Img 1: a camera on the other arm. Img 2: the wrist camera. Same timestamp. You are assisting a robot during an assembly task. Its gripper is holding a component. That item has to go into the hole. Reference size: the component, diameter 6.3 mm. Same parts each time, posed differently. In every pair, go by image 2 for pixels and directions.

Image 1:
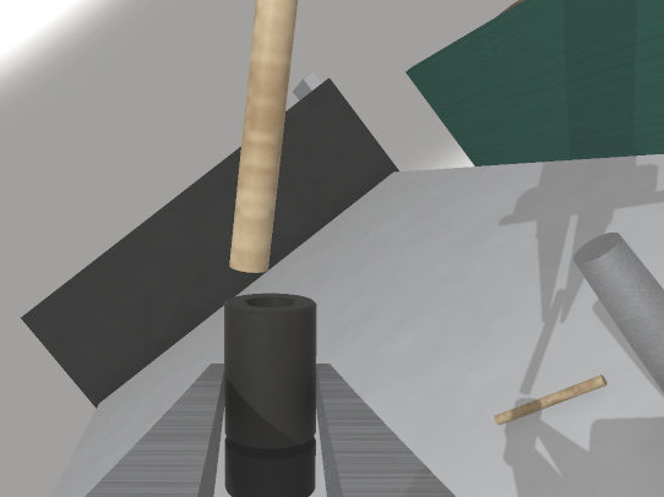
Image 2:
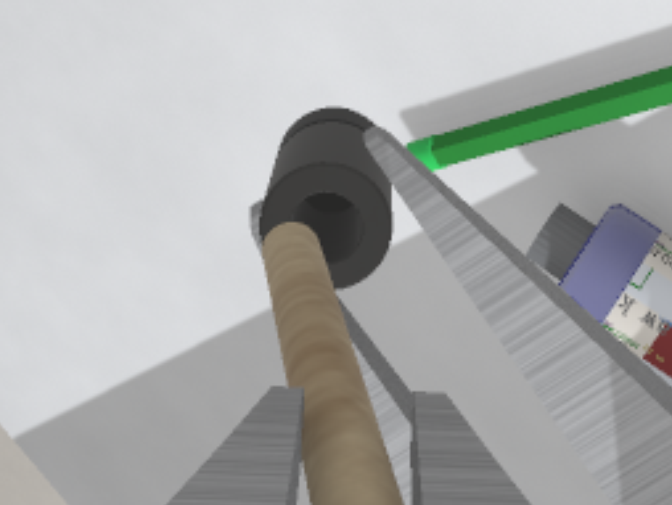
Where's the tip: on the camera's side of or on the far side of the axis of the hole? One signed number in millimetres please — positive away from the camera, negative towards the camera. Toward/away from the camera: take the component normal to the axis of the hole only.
1.5

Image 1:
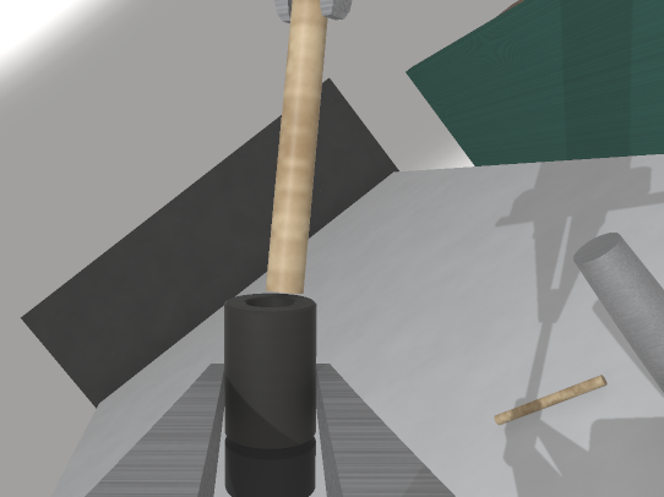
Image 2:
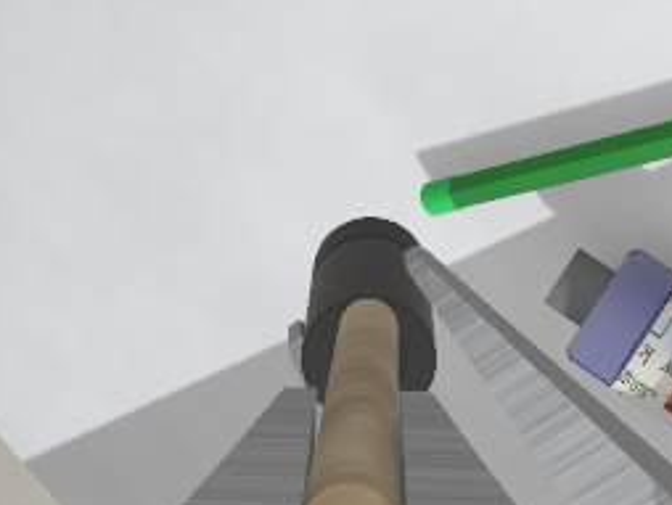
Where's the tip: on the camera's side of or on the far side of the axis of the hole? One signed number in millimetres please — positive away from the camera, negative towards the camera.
-4.2

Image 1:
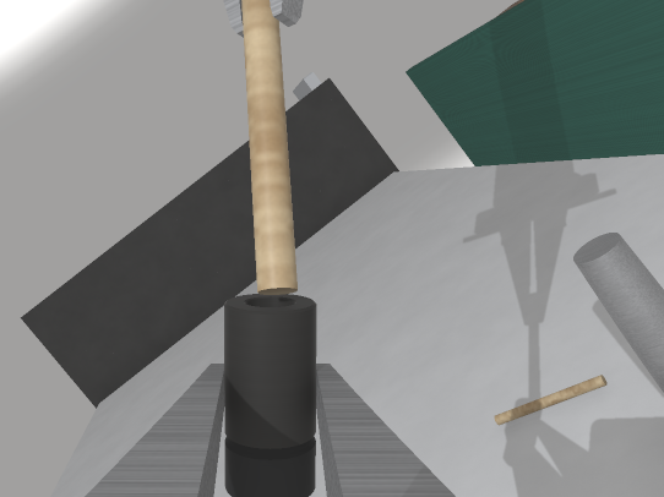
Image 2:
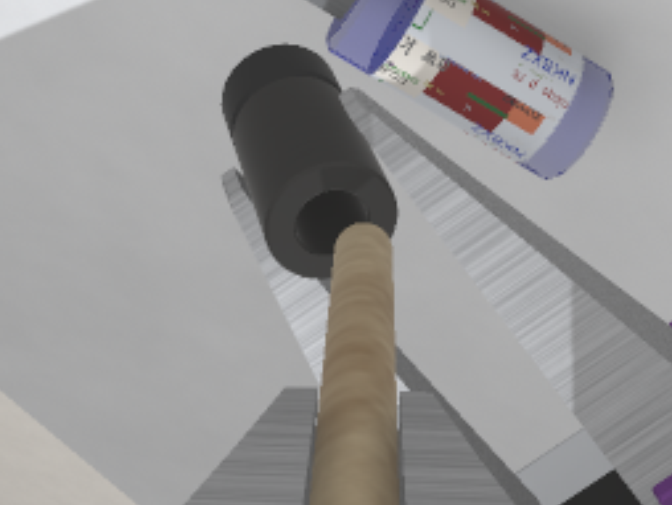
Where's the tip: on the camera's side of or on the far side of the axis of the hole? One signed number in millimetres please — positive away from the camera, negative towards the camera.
3.3

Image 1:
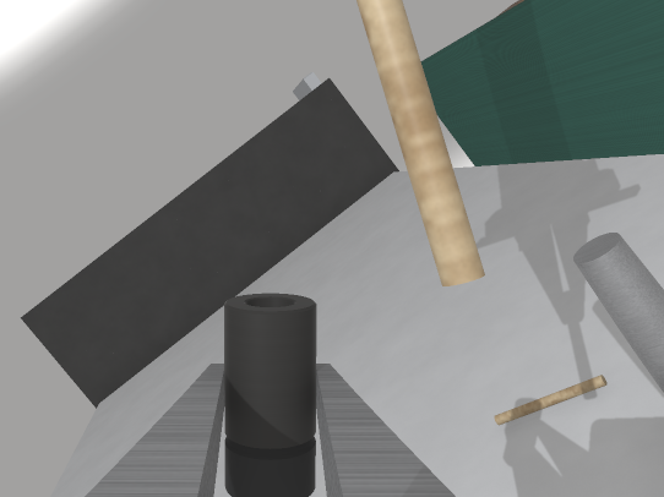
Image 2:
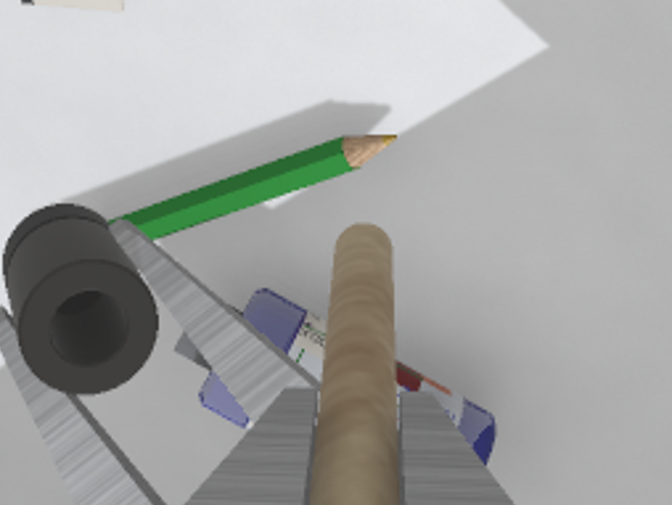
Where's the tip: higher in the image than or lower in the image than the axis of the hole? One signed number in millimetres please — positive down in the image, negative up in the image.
-7.6

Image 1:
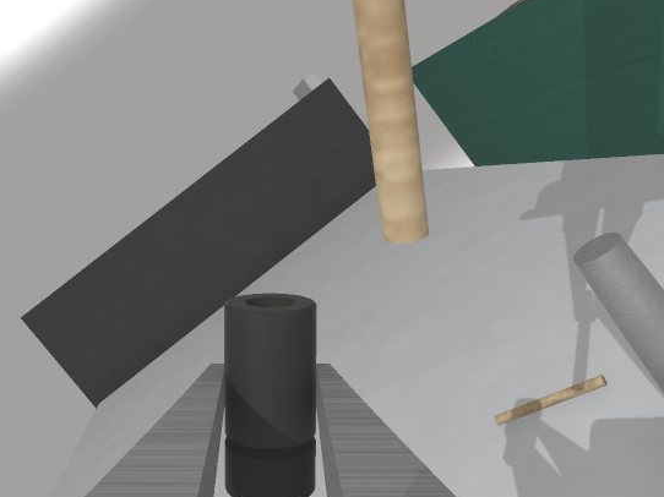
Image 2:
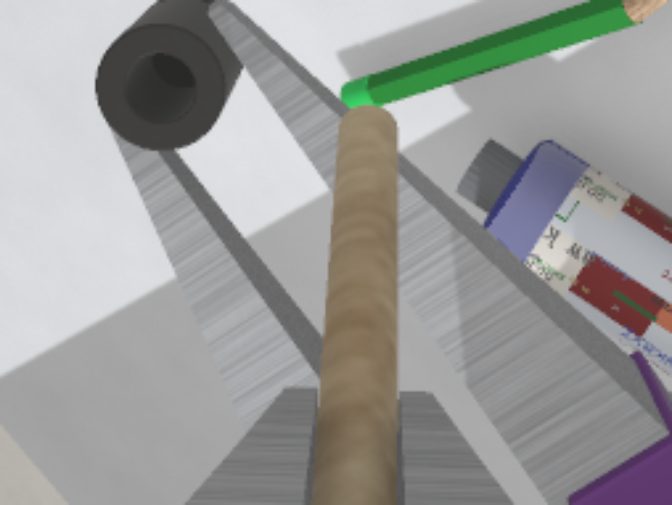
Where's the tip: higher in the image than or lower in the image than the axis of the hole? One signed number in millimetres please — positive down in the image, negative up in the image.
2.0
